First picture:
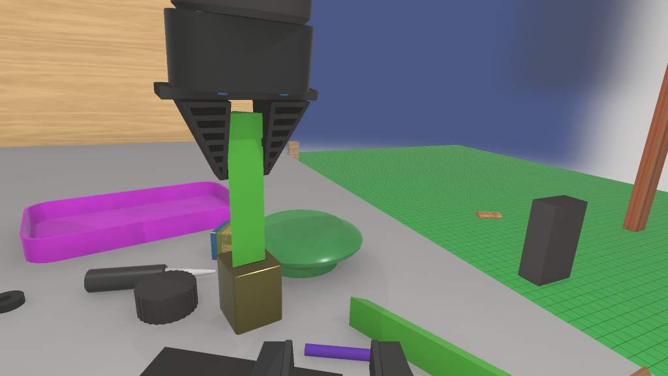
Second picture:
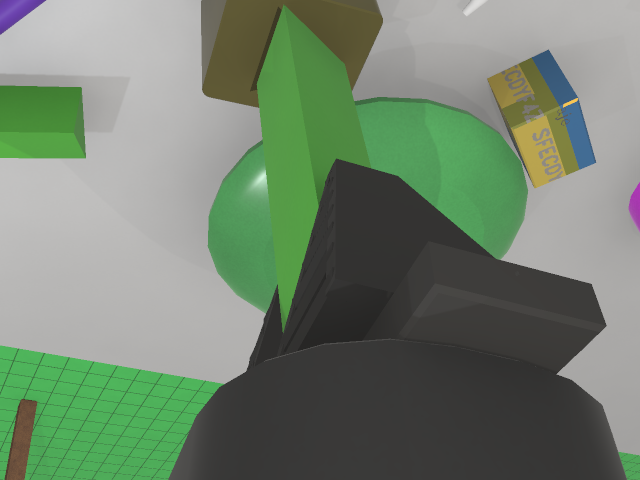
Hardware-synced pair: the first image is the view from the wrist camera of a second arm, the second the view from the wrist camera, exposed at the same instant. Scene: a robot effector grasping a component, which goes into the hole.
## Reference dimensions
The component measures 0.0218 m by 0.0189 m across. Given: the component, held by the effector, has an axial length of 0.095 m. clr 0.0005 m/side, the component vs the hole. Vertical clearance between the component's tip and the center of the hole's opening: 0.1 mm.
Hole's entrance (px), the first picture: (248, 259)
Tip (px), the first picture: (245, 259)
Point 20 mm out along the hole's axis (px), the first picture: (247, 231)
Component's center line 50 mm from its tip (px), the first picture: (243, 186)
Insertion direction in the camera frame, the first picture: [-0.03, 0.96, 0.28]
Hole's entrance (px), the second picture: (290, 57)
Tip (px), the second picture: (295, 52)
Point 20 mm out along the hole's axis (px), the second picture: (299, 109)
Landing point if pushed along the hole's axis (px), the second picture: (295, 51)
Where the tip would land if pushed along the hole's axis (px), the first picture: (245, 259)

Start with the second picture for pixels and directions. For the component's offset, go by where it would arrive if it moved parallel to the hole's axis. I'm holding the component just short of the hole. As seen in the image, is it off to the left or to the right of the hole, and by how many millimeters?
To the right, 1.3 mm

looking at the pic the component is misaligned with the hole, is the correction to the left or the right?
to the left

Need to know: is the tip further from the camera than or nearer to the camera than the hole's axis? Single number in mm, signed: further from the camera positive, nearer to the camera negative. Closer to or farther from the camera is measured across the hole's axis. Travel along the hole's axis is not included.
-1.4

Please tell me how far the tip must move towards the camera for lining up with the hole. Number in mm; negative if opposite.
-1.4

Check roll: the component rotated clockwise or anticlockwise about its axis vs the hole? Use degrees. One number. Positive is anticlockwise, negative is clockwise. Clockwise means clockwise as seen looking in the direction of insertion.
0
